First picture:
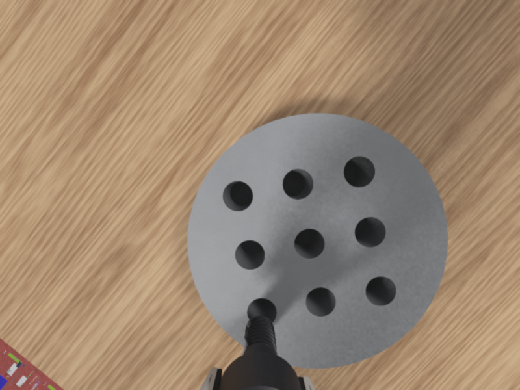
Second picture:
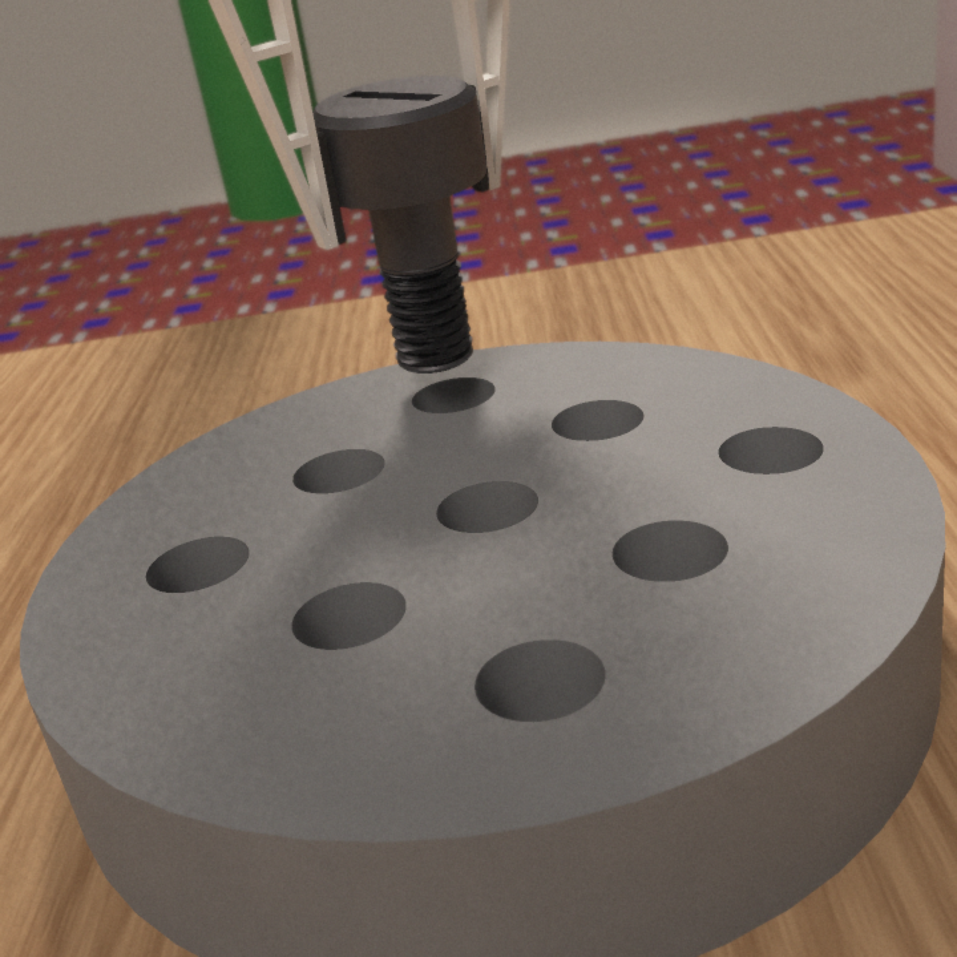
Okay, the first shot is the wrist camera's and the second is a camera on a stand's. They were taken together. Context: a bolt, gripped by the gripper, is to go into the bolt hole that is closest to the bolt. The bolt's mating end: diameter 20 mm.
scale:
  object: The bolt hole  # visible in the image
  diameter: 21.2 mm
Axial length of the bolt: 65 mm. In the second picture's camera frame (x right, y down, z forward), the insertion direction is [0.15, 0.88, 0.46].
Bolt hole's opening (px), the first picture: (261, 312)
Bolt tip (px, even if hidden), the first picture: (259, 329)
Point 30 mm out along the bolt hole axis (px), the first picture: (260, 344)
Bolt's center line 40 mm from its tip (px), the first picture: (259, 382)
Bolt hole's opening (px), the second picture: (453, 394)
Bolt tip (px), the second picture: (435, 357)
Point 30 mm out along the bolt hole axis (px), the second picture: (433, 280)
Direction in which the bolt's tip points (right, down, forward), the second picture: [0.14, 0.85, 0.51]
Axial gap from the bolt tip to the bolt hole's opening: 8.4 mm
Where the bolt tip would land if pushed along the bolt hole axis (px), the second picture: (441, 387)
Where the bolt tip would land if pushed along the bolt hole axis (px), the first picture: (260, 321)

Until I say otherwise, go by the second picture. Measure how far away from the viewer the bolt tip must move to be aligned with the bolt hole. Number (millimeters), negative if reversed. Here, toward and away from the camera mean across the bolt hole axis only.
-5.8

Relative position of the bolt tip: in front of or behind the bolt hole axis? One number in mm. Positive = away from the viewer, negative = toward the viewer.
5.8

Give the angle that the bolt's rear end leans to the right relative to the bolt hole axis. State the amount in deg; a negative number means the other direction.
0.4

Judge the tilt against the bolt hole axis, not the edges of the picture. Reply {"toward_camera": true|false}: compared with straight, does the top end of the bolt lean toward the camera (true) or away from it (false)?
{"toward_camera": true}

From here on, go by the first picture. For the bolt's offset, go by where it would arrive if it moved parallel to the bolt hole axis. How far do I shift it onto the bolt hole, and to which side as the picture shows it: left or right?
1.0 mm to the right
